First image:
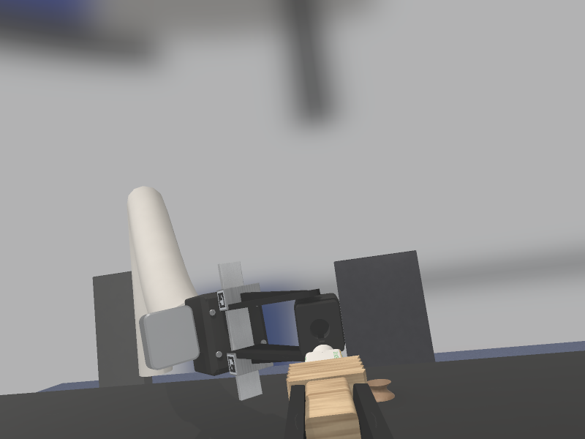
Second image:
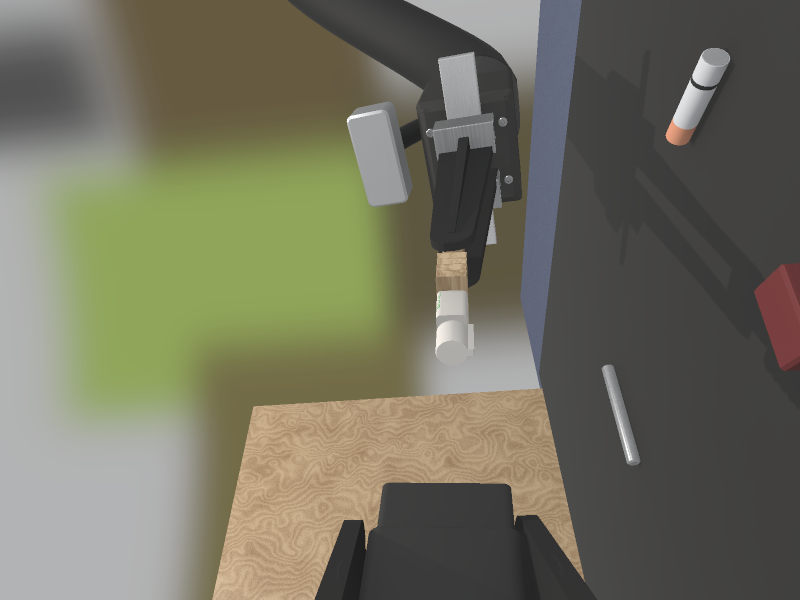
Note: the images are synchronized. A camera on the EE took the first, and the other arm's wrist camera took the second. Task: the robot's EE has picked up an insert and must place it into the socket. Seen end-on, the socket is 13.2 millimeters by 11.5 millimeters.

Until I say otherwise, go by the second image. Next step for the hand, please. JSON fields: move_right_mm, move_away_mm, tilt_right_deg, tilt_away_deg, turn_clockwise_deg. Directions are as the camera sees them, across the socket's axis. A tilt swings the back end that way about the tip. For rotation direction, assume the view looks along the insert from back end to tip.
{"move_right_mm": -0.2, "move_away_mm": -0.1, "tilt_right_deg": 0, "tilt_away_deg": 0, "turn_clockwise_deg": 0}
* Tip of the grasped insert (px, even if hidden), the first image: [323, 356]
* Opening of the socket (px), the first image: [319, 329]
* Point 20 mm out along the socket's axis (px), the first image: [320, 336]
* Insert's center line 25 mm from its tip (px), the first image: [326, 374]
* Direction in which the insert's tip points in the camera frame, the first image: [0.04, 0.07, 1.00]
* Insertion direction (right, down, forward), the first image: [0.04, 0.07, 1.00]
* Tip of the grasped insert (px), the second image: [452, 353]
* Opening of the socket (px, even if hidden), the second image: [448, 518]
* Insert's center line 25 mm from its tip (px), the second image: [452, 308]
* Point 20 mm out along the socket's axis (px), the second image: [449, 451]
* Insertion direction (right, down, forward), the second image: [-0.09, 0.55, -0.83]
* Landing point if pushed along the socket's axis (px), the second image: [449, 519]
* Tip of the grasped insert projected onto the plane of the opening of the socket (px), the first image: [320, 329]
